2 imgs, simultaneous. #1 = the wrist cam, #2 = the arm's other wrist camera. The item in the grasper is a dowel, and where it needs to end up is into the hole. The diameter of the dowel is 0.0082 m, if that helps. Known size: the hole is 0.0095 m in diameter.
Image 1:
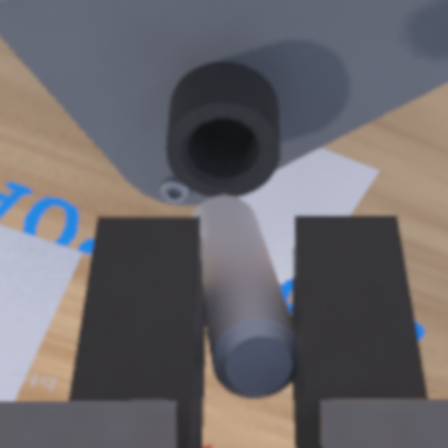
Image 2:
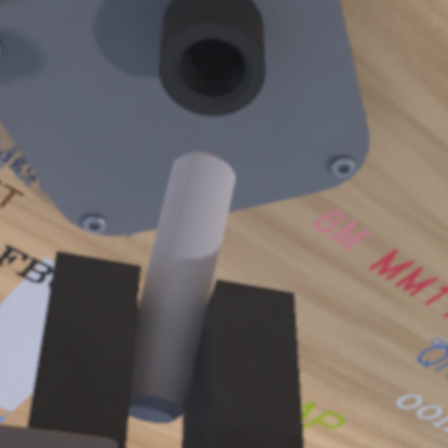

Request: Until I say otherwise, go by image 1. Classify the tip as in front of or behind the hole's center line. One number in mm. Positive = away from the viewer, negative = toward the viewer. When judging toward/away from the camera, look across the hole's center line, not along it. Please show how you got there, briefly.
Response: Image 1: tip at (222, 225), hole at (223, 152)
Image 2: tip at (205, 165), hole at (212, 72)
Let g be the gap along the axis, d the offset away from image 1's camera, and s the offset to the right in image 1
s ≈ 0.1 mm
In image 1 it looks 8.4 mm out along the axis: 0.57 g + 0.82 d = 8.4
In image 2 it looks 11.5 mm out along the axis: 0.57 g - 0.79 d - 0.21 s = 11.5
Solving: g = 17.5 mm, d = -1.9 mm
Final answer: -1.9

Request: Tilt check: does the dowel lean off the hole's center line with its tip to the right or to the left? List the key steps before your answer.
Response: Tip at (222, 225)
30 mm back along its center line: (253, 342)
If it were straight, that would be at (218, 419)
The difference has a component of 32.0 px to the right
At about 10.55 px/mm, that's 32.0 / 10.55 = 3.0 mm
Its back end leans asin(3.0 / 30) = 6° that way, so its tip points to the left
Final answer: left

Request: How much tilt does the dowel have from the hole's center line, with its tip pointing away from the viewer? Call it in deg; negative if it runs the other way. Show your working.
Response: If it were straight, the dowel would be seen about 39° from end-on
It's seen about 22° from end-on
Its back end leans 39 - 22 = 17° toward the viewer, so its tip points away from the viewer
Final answer: 17
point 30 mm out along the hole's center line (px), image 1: (219, 310)
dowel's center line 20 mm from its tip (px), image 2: (173, 303)
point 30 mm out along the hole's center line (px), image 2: (209, 223)
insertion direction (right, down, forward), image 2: [-0.02, -0.79, 0.61]
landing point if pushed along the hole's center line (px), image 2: (207, 83)
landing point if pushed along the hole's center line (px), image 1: (224, 140)

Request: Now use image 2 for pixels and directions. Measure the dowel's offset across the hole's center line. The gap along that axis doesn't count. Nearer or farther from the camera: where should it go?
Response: nearer

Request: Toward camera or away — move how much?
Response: 1.8 mm toward the camera.
